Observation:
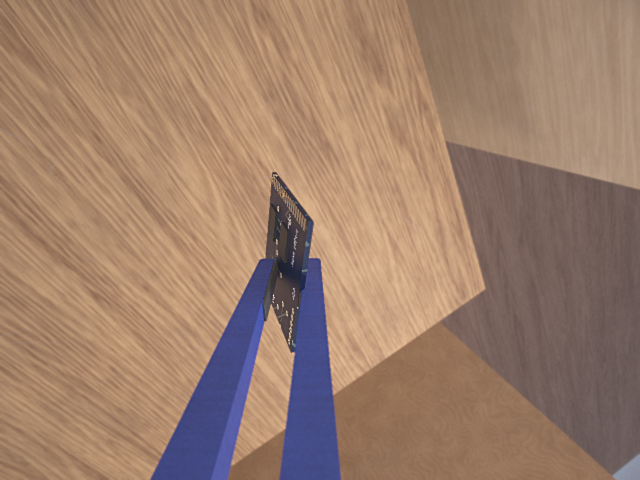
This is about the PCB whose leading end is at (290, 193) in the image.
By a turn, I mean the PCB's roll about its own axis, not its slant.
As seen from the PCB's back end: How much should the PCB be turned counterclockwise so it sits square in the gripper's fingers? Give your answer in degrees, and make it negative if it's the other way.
21.8

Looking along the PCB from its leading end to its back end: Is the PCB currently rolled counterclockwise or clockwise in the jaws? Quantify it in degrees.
counterclockwise, 21.8°

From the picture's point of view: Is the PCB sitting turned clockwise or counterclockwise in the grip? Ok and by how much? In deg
counterclockwise, 21.8°
